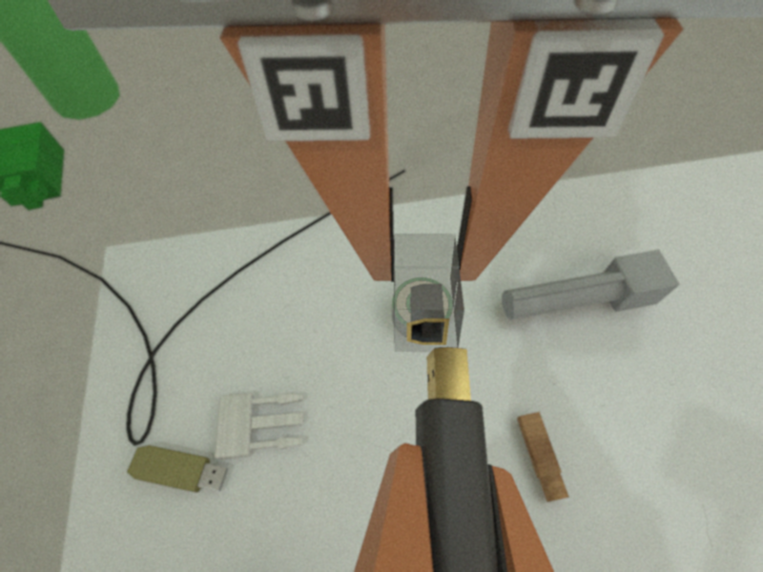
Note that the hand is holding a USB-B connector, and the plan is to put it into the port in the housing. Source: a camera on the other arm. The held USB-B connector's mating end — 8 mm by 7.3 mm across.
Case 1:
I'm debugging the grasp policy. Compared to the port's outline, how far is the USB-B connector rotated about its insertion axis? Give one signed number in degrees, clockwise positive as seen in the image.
14°
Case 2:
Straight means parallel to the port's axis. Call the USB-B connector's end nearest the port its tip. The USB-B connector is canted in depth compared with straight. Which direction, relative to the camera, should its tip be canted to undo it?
Away from the camera
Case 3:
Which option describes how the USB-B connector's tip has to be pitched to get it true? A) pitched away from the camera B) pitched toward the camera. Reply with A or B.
A
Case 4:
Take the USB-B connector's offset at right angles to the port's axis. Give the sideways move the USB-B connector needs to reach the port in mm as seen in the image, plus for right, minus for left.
-3.9 mm
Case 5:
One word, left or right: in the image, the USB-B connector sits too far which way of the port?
right
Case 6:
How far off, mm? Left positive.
-3.9 mm
